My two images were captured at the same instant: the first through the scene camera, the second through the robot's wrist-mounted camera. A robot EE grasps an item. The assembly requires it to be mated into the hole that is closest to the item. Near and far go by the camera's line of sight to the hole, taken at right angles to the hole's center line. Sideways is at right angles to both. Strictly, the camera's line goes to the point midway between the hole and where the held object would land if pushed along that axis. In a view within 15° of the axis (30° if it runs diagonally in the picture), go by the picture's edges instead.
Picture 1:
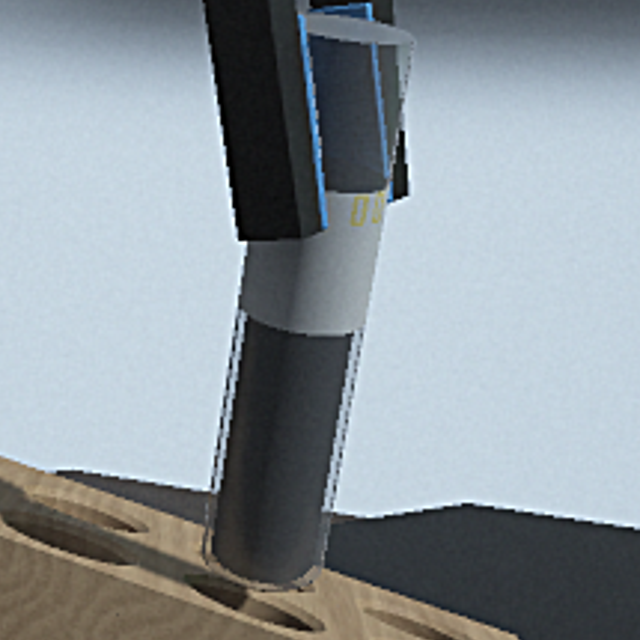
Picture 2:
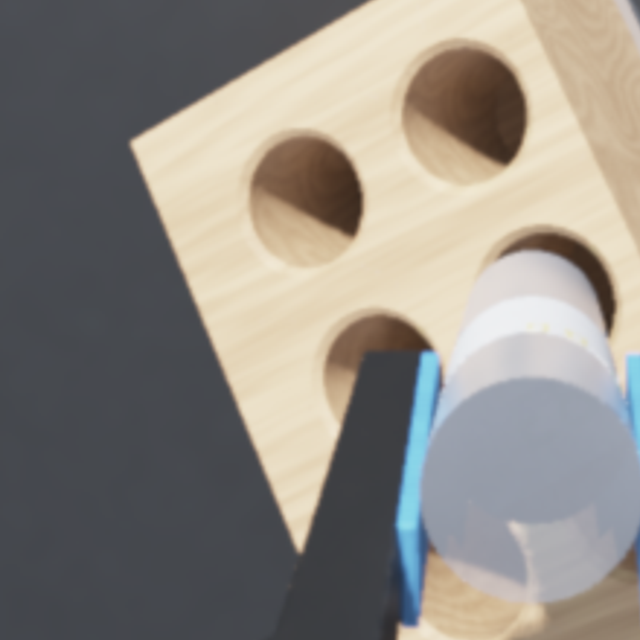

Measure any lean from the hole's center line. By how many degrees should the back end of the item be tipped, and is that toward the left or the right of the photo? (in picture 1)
8°, toward the right.
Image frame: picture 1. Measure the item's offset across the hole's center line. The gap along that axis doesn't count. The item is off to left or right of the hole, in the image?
Left
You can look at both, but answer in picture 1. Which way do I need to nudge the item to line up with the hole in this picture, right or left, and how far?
Right, 1 mm
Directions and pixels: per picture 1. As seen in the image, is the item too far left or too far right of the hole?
Too far left
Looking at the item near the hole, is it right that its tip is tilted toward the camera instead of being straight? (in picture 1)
No
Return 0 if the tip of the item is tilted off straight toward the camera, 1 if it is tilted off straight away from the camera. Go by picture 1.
1
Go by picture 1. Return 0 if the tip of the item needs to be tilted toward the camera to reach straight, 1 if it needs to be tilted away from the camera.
0
